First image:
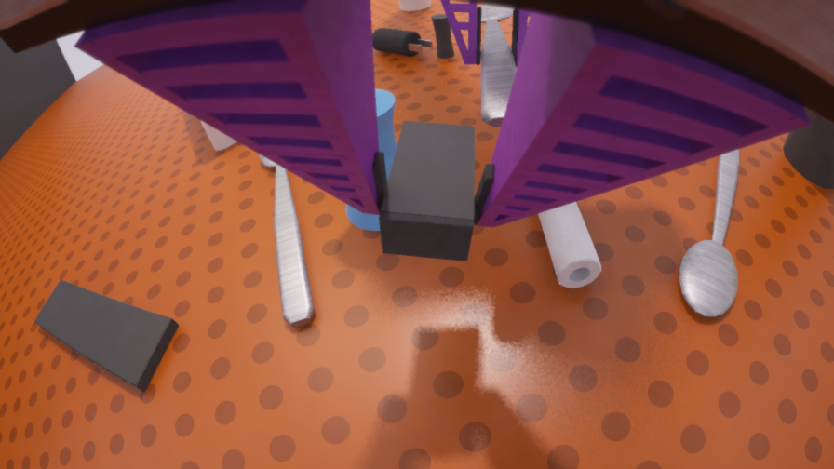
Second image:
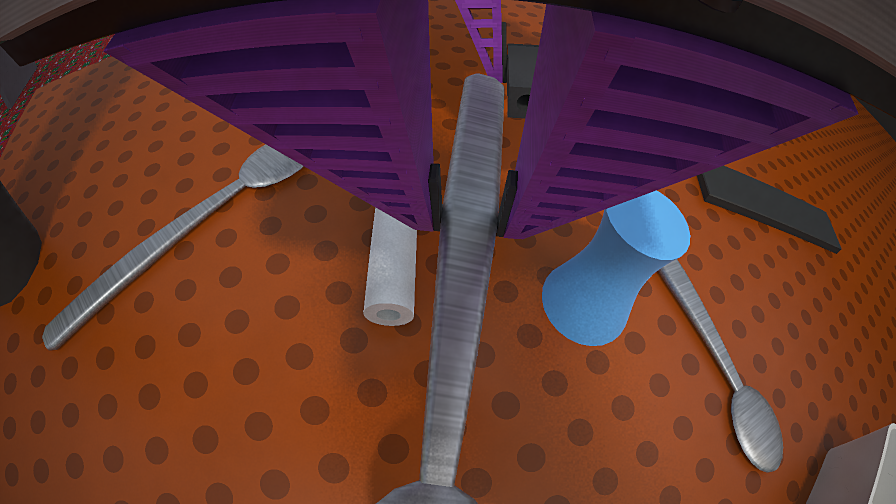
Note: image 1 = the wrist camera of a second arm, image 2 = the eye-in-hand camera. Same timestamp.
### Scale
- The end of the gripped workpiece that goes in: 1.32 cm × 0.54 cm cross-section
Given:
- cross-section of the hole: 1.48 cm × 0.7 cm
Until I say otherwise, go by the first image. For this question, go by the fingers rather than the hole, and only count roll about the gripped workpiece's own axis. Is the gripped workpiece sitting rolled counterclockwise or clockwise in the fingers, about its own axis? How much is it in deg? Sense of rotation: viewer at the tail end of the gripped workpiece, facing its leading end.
clockwise, 12°

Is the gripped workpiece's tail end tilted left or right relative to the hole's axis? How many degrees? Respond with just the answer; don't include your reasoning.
right, 1°

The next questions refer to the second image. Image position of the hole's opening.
[538, 104]

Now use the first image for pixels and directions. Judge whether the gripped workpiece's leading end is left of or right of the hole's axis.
right

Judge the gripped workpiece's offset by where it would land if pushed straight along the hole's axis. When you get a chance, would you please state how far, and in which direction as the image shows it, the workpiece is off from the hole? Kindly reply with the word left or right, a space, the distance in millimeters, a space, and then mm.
right 18.9 mm

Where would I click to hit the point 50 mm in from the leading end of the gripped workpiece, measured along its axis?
[497, 61]

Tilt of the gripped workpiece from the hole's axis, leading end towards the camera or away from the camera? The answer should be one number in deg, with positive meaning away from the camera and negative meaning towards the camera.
-4

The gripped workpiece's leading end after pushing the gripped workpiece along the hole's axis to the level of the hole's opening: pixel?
[504, 122]

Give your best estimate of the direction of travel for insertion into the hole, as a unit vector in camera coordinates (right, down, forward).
[-0.11, 0.76, -0.64]

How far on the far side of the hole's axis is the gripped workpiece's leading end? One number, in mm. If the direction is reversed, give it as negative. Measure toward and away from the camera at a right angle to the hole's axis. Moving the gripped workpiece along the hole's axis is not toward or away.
-7.1

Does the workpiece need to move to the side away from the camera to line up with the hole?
Yes

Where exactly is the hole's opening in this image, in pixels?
[438, 140]

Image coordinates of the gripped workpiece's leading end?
[504, 121]

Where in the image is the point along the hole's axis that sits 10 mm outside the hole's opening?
[440, 122]

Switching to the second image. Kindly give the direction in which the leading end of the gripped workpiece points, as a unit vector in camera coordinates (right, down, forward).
[0.12, -0.82, 0.56]

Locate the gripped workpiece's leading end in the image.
[485, 79]

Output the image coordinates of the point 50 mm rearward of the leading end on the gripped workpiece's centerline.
[473, 187]

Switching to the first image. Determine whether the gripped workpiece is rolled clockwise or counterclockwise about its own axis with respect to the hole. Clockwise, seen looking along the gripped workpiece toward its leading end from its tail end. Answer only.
clockwise

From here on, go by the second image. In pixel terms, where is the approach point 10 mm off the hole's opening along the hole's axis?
[540, 119]

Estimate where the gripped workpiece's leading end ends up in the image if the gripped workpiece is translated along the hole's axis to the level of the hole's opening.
[485, 78]
